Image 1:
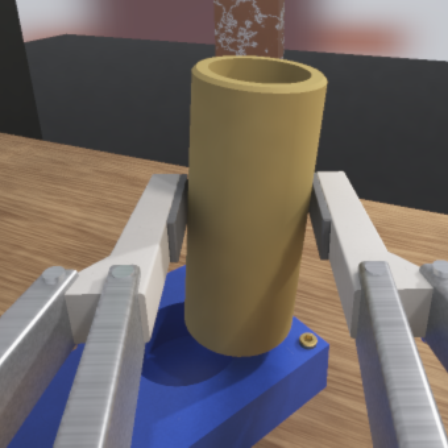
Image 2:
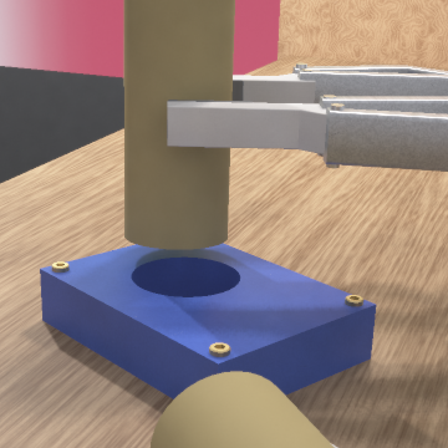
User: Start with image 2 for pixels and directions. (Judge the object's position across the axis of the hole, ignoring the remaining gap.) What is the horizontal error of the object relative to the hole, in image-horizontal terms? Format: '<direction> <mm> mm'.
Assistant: left 4 mm
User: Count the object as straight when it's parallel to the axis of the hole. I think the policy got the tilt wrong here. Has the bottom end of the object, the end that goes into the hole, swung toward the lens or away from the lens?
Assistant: toward
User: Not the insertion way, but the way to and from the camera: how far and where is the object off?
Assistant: 20 mm too far from the camera
